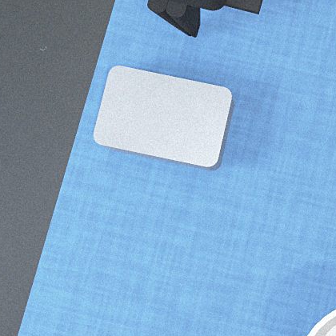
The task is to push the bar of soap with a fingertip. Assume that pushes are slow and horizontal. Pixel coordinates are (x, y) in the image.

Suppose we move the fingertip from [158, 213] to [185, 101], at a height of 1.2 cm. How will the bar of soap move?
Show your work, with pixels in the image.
In the image, it goes mostly up.
The center of mass is at [165, 118].
The push's line passes right of the center of mass.
Pushing up, right of the center of mass, turns it counterclockwise.
Answer: It slides, and turns counterclockwise by about 35° (seen from above).
